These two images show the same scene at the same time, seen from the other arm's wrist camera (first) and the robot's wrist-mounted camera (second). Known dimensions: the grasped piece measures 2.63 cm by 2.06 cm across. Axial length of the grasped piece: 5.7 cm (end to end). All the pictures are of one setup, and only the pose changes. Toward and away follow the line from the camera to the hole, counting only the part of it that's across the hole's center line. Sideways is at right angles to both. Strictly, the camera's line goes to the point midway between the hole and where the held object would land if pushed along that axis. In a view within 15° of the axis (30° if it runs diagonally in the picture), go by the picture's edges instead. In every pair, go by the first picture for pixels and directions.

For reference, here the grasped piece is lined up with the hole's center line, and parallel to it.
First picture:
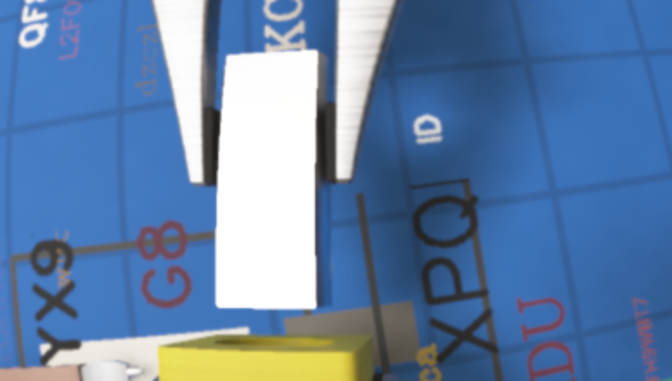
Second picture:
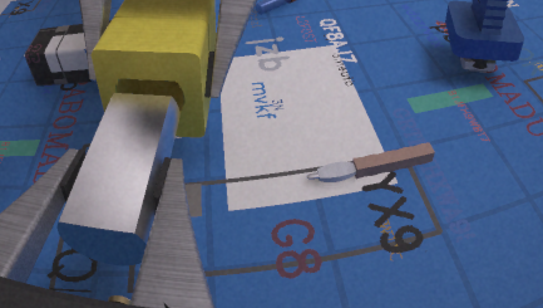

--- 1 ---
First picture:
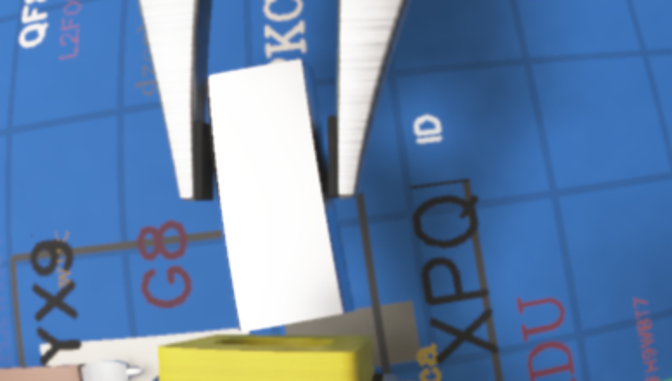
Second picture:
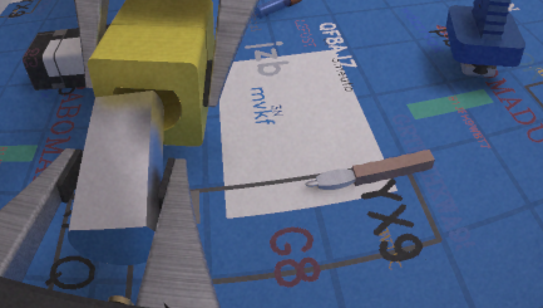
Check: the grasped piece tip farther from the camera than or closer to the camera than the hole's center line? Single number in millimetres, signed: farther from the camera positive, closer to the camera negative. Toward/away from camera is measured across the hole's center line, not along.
-3
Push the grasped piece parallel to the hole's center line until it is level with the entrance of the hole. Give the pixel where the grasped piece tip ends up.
(297, 343)

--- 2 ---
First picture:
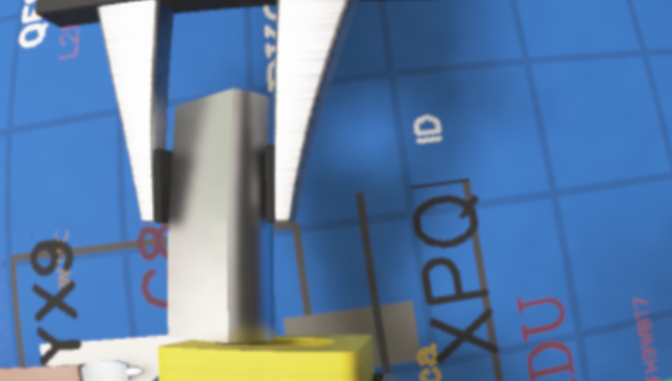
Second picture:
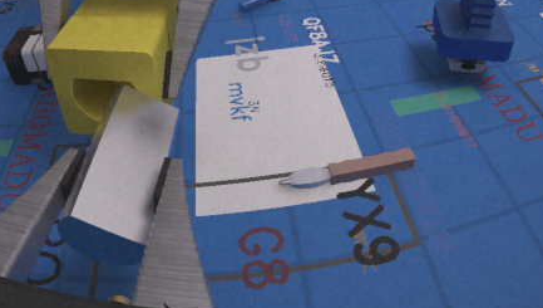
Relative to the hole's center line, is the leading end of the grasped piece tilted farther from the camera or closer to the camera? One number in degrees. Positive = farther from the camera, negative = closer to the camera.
0.0
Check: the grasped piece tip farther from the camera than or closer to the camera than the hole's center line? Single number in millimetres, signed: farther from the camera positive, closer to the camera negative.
9
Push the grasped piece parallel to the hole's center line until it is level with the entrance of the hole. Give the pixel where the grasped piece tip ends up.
(220, 338)
